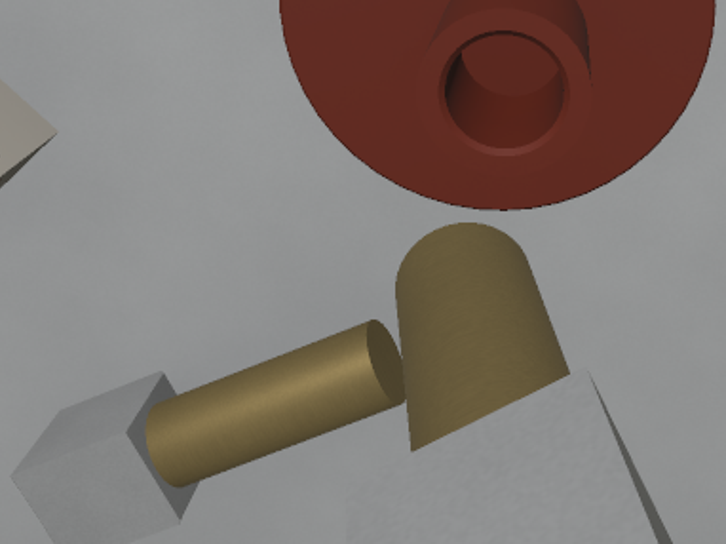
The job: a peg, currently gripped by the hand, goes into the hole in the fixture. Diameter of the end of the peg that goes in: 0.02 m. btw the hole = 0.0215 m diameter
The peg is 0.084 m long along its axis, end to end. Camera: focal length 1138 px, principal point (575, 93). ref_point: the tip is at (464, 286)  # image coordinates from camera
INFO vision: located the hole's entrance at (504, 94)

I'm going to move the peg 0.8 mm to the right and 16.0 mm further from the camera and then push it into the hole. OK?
No. That move goes the wrong way. Swing the peg's tail end 10.3° to the left and 3.2° further from the camera, pivoting on its tip. Move the peg 0.8 mm to the right and 16.0 mm nearer to the camera. Then guide it straight in.
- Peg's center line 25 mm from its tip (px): (484, 371)
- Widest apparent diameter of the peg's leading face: 138 px
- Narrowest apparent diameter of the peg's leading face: 123 px
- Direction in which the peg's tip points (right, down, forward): [-0.19, -0.27, 0.94]
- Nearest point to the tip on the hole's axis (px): (488, 186)
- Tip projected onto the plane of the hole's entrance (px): (484, 175)
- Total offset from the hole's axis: 16.0 mm
